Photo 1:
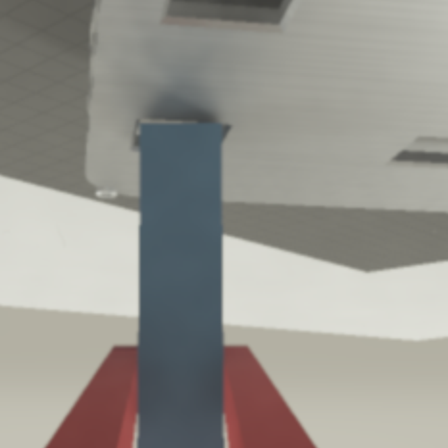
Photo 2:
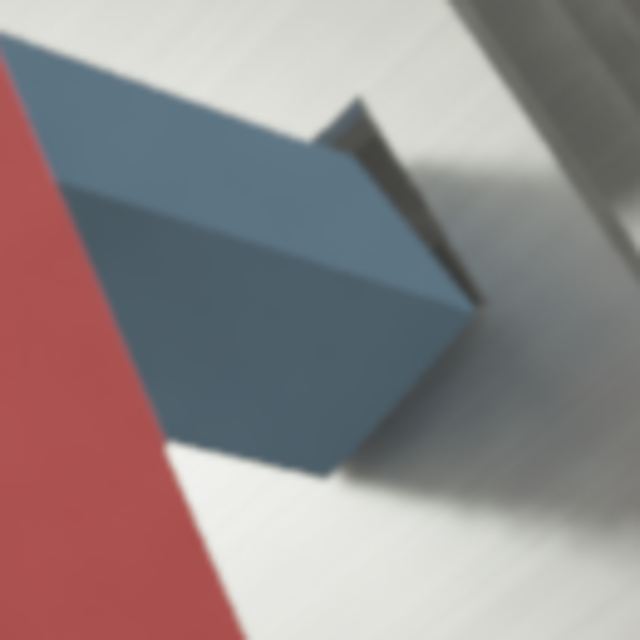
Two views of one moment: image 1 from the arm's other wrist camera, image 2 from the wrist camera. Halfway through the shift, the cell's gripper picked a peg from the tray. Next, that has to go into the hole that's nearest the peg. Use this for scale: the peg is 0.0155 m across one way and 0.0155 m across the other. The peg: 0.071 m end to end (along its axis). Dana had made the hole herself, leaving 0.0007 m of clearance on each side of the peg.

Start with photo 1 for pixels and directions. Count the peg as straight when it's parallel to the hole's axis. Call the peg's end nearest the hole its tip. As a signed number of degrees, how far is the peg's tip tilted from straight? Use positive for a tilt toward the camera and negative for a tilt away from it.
+2°
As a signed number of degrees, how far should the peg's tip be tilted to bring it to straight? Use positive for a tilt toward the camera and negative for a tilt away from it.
-2°
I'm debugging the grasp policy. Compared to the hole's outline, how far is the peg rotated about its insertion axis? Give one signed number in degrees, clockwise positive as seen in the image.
-8°
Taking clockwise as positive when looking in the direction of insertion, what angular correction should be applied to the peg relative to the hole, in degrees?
8°
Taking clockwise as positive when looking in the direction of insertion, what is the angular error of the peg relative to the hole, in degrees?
-8°
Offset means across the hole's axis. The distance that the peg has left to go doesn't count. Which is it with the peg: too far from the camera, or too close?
Too close to the camera, 3 mm.
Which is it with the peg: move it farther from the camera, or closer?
Move it farther from the camera, 3 mm.
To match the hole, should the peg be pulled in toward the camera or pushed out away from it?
Pushed out
